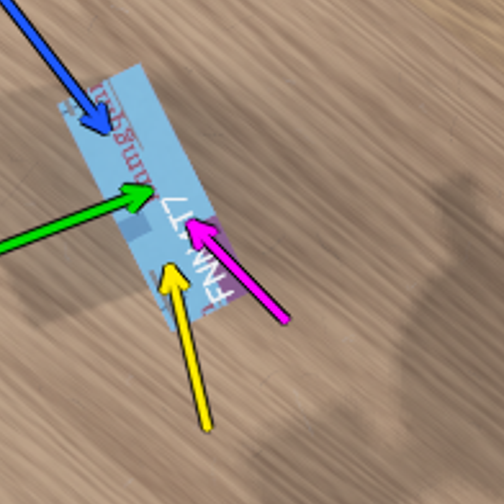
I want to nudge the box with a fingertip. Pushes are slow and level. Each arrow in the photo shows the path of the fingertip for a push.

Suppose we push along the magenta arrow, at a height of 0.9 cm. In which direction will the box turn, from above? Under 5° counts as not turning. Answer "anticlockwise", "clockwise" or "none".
none
